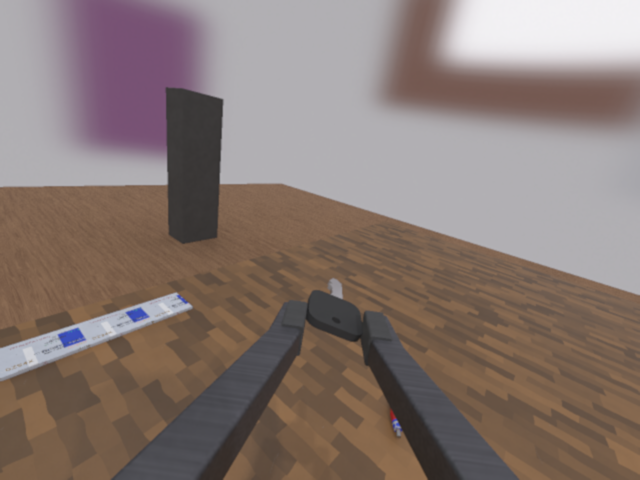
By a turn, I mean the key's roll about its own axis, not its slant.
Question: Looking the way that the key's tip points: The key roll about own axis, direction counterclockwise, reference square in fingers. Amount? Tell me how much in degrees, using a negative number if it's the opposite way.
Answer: -16
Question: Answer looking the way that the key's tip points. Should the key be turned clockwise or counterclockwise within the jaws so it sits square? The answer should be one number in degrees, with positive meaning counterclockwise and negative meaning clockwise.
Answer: +16
